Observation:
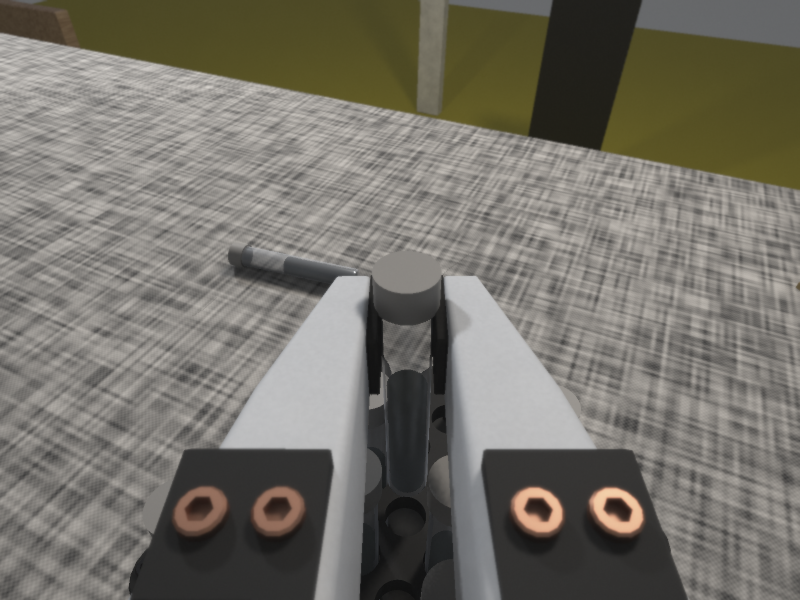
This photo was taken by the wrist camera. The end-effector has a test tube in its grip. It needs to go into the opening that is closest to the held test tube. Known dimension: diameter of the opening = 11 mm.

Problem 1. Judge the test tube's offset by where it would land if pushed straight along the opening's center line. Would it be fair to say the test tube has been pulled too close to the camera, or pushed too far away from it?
pushed

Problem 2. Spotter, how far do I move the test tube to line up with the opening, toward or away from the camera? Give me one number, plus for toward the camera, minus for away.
+4 mm

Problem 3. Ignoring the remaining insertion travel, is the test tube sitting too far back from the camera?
Yes.
